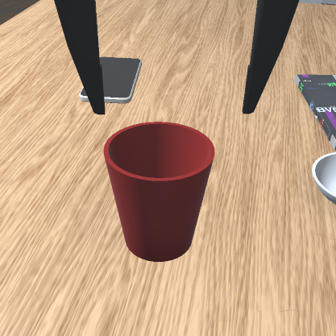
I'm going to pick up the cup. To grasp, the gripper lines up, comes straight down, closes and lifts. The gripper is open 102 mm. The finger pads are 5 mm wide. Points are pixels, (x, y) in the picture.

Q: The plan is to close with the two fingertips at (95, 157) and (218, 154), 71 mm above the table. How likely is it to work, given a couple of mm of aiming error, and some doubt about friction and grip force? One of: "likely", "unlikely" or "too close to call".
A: too close to call
